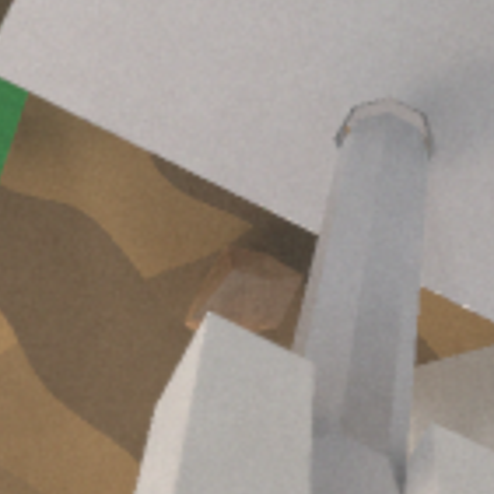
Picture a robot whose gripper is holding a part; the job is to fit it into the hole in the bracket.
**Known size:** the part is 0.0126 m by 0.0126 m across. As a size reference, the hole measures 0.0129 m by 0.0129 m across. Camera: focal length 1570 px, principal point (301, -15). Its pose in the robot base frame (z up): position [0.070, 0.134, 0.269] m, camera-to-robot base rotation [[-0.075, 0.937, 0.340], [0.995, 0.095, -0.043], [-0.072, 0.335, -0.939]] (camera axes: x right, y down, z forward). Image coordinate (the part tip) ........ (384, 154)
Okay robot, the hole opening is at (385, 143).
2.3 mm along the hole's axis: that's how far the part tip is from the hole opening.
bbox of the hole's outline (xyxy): [341, 103, 429, 183]
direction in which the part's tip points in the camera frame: [0.10, -0.24, 0.96]
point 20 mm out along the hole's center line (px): (382, 204)
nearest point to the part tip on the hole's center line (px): (385, 150)
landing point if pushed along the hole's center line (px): (384, 147)

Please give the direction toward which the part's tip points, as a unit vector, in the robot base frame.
[0.09, 0.04, -0.99]

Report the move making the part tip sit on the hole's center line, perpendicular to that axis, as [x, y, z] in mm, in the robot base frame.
[-0.7, 0.1, 0.0]

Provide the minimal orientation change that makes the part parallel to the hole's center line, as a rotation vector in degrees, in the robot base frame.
[-2, 5, 0]

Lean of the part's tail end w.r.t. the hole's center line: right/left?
left

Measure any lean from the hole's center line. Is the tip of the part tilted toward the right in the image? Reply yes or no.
yes

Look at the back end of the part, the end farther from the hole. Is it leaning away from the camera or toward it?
Toward it

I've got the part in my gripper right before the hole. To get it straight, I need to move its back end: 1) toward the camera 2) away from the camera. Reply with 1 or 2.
2

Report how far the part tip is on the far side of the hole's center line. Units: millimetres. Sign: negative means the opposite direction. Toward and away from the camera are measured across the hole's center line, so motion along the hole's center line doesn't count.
1

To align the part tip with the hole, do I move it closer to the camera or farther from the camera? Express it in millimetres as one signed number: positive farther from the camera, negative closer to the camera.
-1
